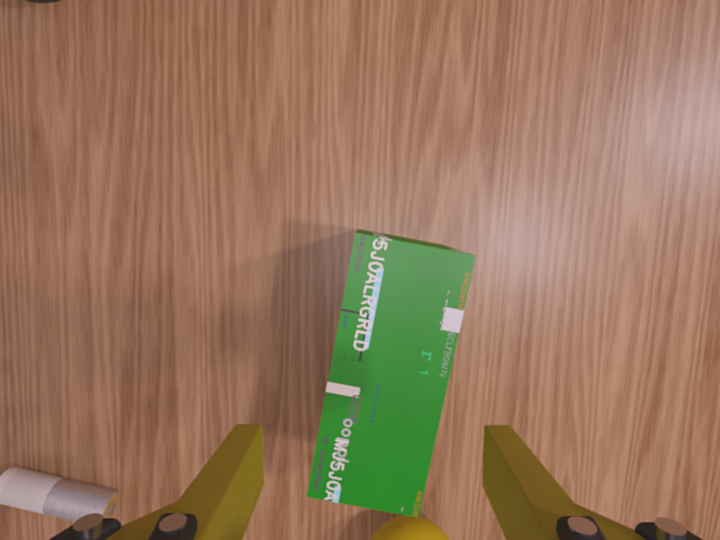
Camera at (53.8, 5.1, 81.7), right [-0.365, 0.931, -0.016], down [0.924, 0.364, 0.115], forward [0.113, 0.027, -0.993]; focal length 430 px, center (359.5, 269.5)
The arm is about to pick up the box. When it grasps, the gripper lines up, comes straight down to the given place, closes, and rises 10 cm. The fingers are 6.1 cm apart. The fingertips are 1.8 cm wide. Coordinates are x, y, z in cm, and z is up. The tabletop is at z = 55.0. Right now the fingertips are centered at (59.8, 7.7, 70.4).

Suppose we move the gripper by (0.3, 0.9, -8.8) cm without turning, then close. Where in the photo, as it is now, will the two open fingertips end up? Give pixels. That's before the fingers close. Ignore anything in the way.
(321, 367) and (448, 367)

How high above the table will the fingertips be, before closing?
6.6 cm

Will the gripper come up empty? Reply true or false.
false
